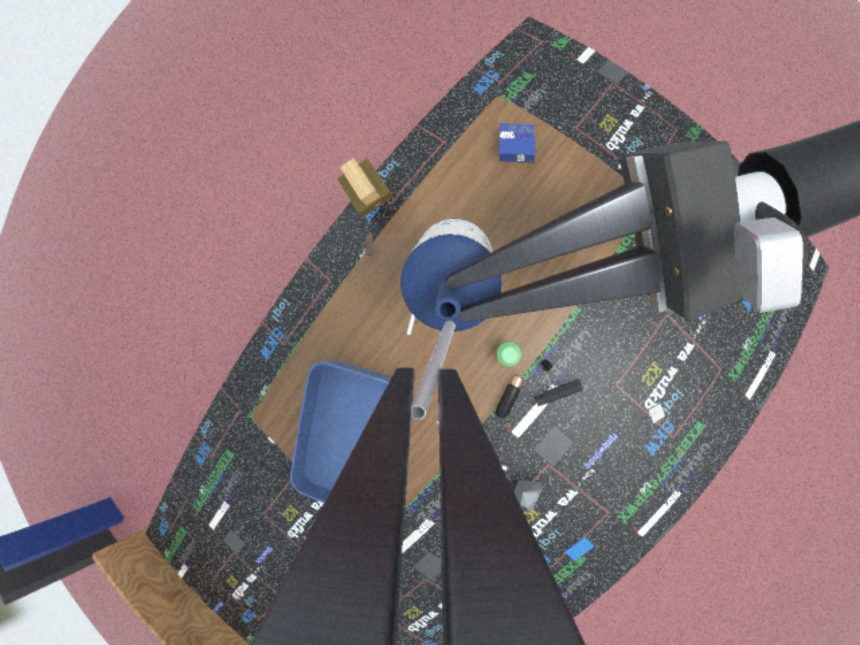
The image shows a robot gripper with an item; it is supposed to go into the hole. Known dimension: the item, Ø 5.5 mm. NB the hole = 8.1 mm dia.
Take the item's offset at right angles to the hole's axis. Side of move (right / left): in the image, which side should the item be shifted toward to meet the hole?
Left

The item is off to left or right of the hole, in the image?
Right

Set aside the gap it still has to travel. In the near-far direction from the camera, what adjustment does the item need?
Move it nearer the camera.

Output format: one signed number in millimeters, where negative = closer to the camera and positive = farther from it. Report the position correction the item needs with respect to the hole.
-6.0

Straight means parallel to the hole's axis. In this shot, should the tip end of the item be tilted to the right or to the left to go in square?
It should be tilted to the left.

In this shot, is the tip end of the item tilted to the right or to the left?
It's tilted to the right.
